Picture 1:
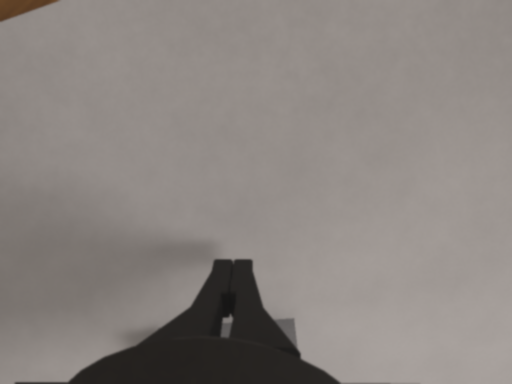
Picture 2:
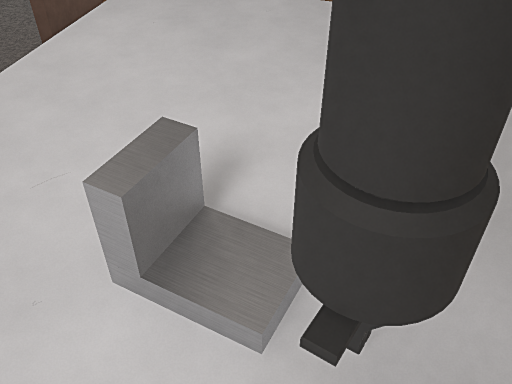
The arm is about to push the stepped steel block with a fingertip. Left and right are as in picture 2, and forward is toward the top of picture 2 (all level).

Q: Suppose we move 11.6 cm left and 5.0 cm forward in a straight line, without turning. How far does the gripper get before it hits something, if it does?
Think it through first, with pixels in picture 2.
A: Path of the gripper's tip: [354, 338] to [117, 253]
Height above the table: 1.3 cm to 1.3 cm
After 3.1 cm, a finger hits the stepped steel block at [272, 314].
Answer: About 3.1 cm
